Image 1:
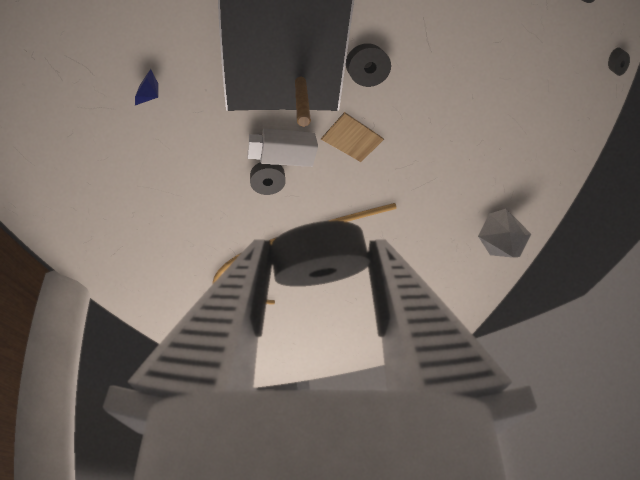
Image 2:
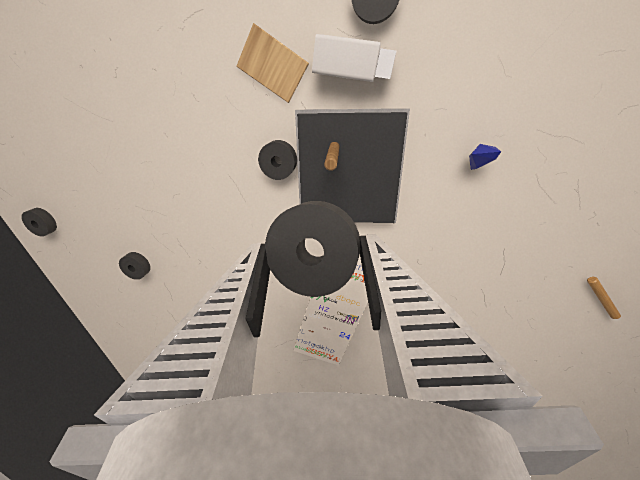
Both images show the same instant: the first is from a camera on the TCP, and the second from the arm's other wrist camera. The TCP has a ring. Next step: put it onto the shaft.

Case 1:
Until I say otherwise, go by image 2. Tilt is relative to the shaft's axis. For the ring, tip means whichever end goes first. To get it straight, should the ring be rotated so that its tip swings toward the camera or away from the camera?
Toward the camera
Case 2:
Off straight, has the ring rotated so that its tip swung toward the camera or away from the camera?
Away from the camera
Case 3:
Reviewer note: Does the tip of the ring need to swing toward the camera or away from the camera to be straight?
The tip needs to swing 13° toward the camera.
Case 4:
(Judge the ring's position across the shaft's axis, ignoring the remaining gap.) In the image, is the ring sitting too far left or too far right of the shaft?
Right
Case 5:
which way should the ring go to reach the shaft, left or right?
left
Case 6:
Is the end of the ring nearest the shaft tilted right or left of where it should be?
right
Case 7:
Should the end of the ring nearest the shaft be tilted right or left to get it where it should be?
left
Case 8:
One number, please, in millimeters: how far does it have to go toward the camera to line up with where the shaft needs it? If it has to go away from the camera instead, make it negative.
+6.0 mm
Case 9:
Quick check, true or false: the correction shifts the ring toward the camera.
True
